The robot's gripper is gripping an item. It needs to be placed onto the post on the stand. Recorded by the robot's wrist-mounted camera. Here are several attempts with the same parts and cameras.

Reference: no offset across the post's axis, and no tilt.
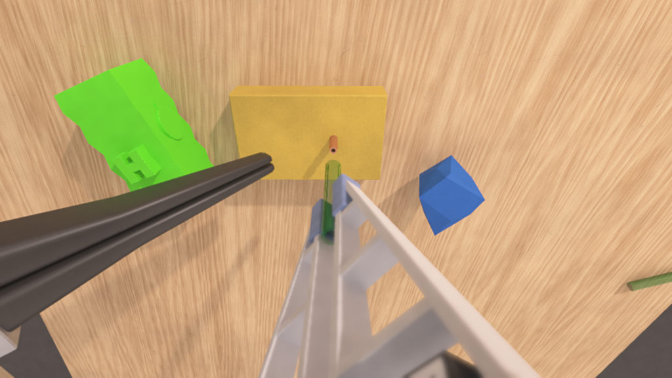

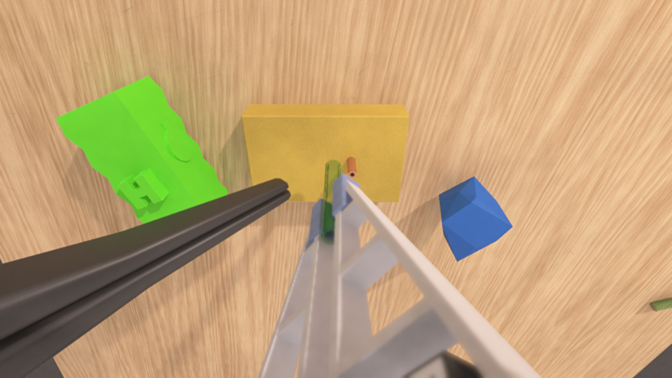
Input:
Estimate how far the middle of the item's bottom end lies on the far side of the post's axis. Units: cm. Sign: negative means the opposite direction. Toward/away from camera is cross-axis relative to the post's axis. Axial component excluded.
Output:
-0.6

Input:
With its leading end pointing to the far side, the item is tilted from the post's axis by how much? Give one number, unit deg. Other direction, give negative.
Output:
0
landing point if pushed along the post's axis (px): (333, 163)

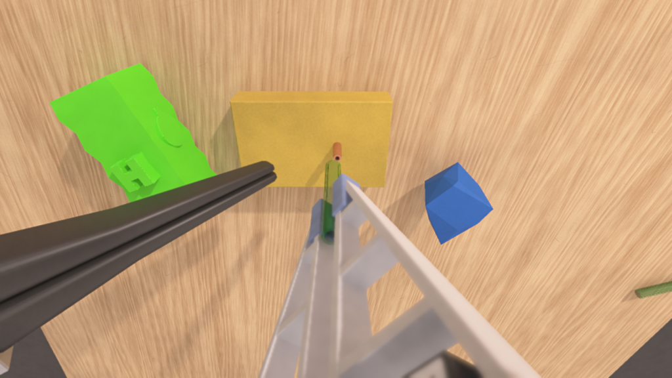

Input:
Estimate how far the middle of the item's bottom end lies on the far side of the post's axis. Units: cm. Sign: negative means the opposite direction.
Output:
-0.1

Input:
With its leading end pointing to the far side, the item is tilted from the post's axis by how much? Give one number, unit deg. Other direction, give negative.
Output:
0
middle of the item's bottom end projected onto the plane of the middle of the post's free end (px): (333, 155)

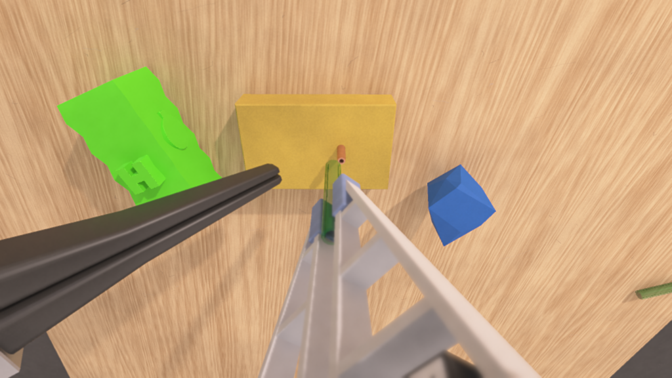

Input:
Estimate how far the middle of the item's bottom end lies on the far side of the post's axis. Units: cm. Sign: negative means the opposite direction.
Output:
-0.3

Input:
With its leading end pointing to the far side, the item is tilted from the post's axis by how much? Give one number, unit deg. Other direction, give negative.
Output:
0
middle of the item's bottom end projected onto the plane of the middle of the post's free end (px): (333, 155)

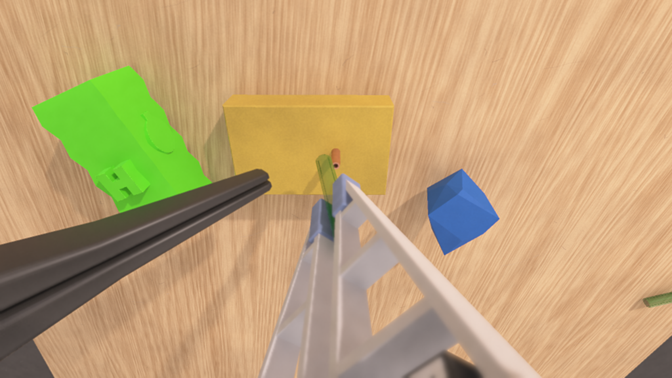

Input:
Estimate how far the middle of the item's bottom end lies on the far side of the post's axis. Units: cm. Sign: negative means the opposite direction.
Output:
-0.4

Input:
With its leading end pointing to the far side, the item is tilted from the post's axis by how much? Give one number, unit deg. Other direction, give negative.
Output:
-8
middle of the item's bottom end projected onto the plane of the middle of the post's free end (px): (323, 157)

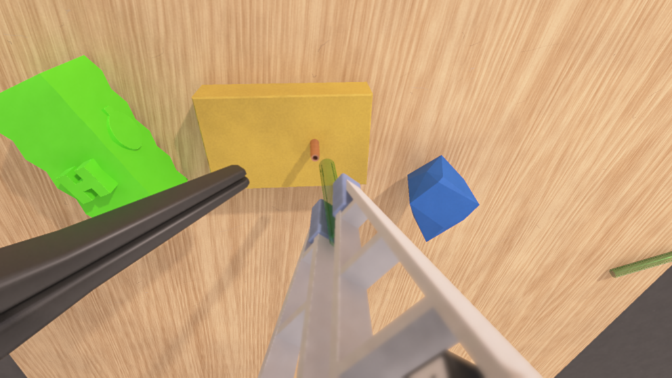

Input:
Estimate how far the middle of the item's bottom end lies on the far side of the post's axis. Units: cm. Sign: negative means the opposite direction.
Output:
0.3

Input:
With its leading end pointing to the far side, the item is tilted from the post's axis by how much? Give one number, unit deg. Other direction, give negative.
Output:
1
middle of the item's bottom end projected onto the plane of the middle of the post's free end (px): (326, 164)

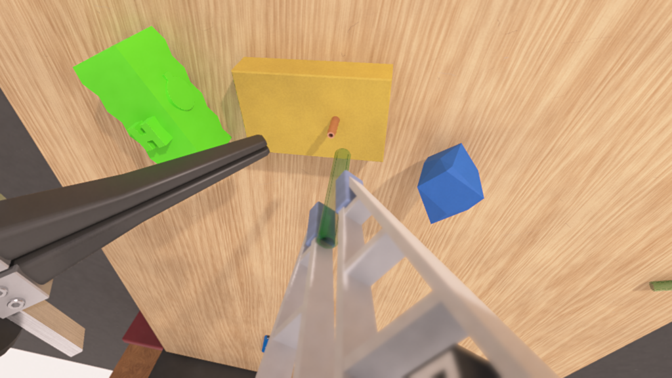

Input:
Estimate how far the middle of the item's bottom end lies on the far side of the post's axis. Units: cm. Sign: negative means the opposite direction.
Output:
-0.5

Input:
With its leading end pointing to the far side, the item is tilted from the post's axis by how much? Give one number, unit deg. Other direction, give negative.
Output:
1
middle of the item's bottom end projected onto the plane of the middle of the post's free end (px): (348, 131)

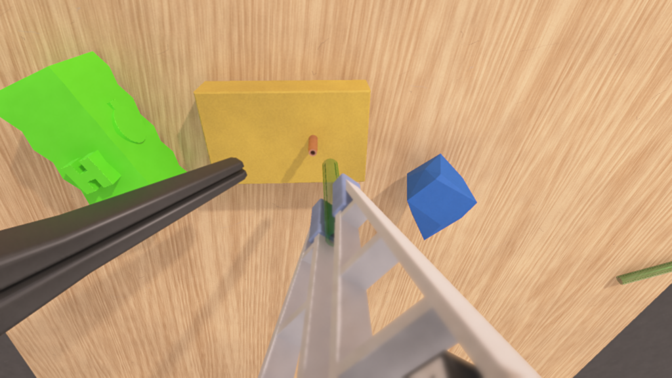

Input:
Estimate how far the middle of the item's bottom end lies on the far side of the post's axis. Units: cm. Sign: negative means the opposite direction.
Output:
0.4

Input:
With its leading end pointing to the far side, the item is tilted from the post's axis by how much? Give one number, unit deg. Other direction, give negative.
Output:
0
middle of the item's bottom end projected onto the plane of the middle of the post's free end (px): (329, 161)
